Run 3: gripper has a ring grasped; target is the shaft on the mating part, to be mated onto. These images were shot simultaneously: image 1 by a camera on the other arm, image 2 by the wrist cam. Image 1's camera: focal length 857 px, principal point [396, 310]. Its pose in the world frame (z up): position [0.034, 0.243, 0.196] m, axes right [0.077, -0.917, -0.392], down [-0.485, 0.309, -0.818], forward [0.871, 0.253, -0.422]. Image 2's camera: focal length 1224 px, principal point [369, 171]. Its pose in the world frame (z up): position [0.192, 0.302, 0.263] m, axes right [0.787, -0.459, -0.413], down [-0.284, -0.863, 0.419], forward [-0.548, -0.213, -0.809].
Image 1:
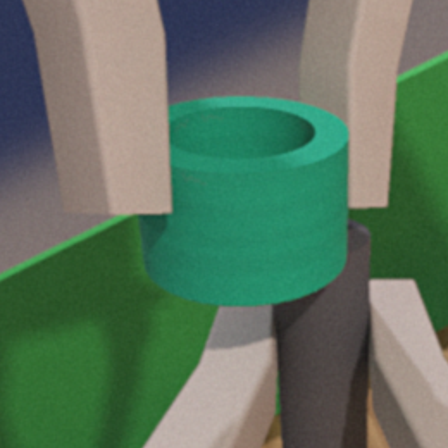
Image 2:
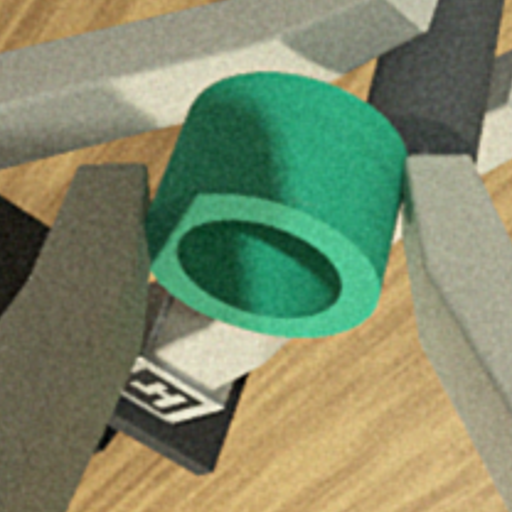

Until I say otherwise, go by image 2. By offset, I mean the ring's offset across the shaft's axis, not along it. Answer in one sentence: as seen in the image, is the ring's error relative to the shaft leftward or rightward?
Its error is leftward.
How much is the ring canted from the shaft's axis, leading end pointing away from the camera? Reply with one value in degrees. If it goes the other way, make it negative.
-3
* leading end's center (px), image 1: [247, 256]
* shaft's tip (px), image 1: [320, 235]
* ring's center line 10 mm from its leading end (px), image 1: [243, 174]
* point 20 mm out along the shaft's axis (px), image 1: [317, 71]
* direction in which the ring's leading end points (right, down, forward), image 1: [-0.05, 0.85, 0.52]
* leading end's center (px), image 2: [297, 149]
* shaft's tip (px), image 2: [414, 158]
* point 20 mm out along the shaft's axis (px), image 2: [378, 324]
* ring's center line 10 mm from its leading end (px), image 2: [272, 229]
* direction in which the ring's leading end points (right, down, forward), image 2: [0.20, -0.77, 0.61]
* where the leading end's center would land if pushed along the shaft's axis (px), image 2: [299, 141]
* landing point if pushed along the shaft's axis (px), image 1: [247, 264]
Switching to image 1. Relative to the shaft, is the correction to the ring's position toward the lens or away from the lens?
Away from the lens
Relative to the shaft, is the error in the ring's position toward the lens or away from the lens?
Toward the lens
